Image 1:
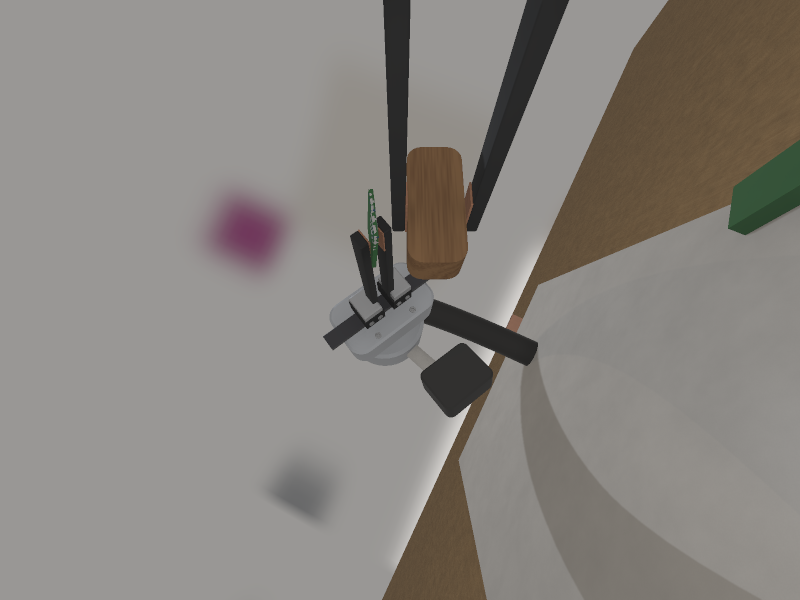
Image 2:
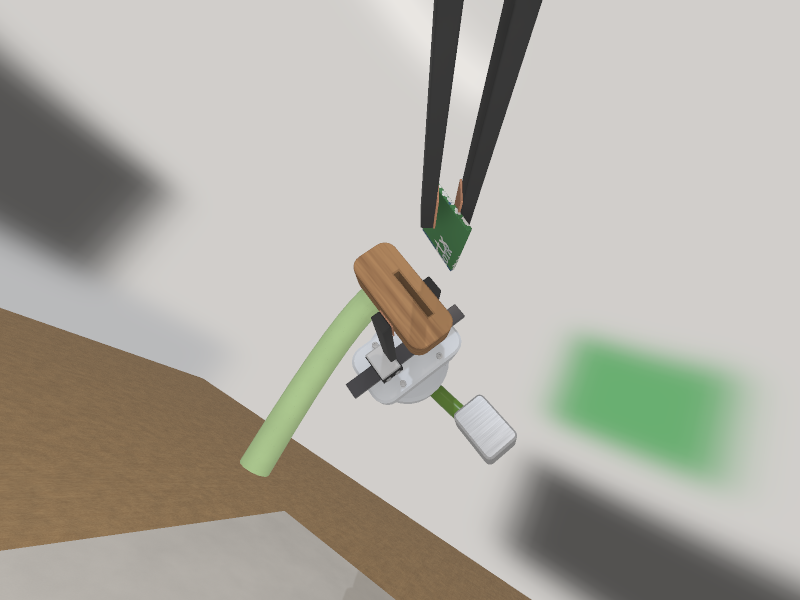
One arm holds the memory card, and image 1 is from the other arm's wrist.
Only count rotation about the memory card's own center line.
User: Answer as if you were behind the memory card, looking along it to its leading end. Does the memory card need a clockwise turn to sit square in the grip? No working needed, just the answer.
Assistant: yes

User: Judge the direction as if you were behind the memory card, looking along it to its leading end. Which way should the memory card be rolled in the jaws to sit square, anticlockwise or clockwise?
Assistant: clockwise

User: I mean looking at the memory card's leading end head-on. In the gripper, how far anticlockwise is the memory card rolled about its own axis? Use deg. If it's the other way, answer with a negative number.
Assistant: -31

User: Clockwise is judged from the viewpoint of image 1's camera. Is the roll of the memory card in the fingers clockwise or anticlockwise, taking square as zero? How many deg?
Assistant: clockwise, 31°
